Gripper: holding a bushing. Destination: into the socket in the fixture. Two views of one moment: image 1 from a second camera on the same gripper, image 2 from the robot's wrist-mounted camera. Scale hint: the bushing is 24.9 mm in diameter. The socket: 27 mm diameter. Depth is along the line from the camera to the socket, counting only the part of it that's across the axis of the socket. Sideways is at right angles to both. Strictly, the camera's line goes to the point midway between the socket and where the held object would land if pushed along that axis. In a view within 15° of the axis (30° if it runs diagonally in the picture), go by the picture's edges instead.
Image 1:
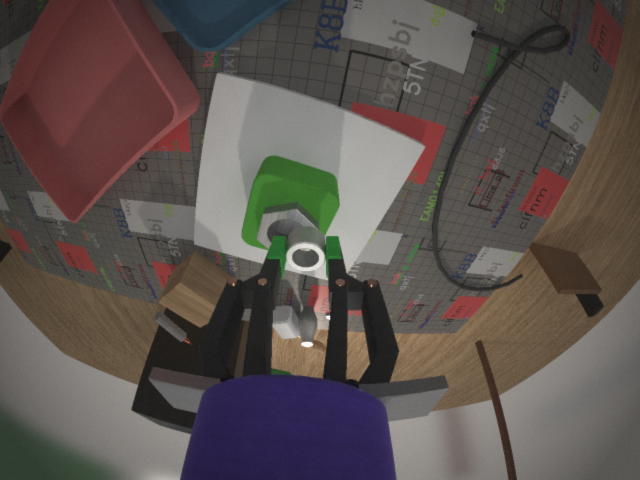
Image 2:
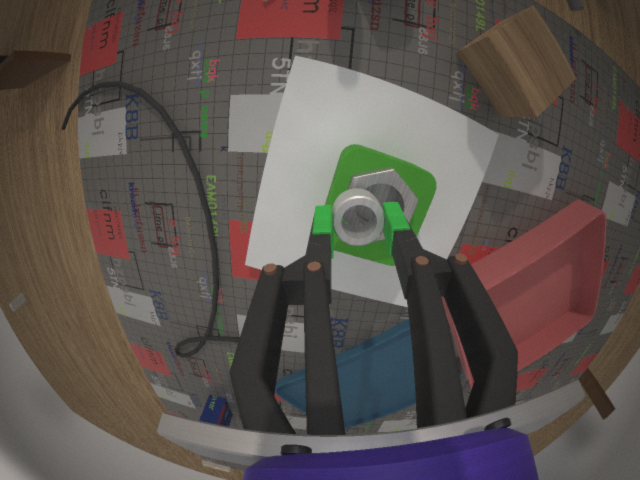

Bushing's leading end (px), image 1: (306, 241)
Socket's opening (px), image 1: (286, 235)
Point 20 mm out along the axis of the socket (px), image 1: (283, 256)
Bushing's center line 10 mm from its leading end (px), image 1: (305, 251)
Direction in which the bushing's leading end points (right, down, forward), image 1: [0.00, -0.65, 0.76]
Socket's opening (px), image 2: (380, 207)
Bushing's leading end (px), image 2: (356, 211)
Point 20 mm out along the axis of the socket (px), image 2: (387, 220)
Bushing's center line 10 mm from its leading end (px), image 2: (358, 218)
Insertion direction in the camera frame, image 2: [0.05, -0.41, 0.91]
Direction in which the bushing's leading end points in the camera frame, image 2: [0.04, -0.41, 0.91]
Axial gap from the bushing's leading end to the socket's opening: 6 mm
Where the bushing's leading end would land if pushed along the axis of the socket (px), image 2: (355, 208)
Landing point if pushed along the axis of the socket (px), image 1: (306, 235)
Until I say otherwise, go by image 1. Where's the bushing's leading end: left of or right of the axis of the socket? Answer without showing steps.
Right
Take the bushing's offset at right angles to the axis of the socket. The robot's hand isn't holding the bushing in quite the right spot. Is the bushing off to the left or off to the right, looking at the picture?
It's off to the right.
